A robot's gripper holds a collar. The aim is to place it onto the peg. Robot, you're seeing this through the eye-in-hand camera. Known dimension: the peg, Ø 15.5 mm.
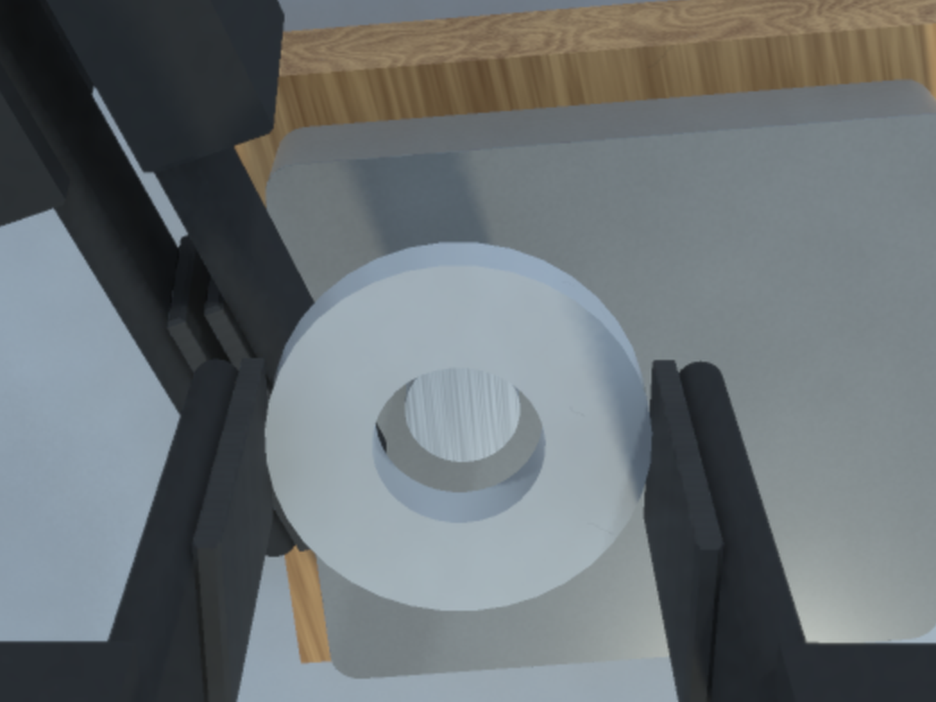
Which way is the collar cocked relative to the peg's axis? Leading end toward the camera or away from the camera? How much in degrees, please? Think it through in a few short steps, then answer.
If it were straight, the collar would be seen about 26° from end-on
It's seen about 26° from end-on
Its rear end leans 26 - 26 = 0°
So: 0 degrees
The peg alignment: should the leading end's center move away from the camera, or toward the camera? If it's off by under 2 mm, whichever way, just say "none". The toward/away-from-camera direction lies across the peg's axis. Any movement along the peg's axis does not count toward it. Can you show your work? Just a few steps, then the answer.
Leading end at (459, 418), peg at (462, 410)
Gap along the axis ≈ 44.4 mm
Pushed straight on, it lands at (459, 270)
Its miss has a component of 140.2 px toward the camera
Scale that way ≈ 6.99 px/mm
Offset = 140.2 / 6.99 = 20.1 mm
So: Away
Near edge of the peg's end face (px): (462, 357)
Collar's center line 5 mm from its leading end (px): (458, 439)
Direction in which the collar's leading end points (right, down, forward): [-0.01, -0.48, 0.88]
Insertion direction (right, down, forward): [-0.02, -0.47, 0.88]
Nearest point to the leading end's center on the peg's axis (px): (462, 579)
